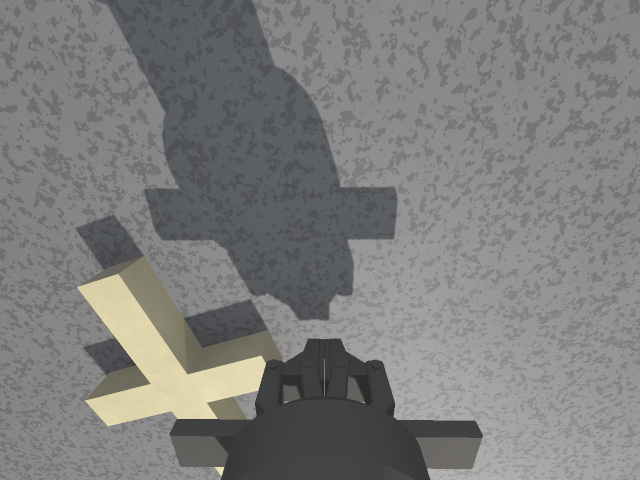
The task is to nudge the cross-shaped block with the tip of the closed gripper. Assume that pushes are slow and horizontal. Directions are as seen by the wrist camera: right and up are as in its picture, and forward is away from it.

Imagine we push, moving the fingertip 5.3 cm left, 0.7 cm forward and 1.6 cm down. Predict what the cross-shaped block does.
It slides along with almost no turn.
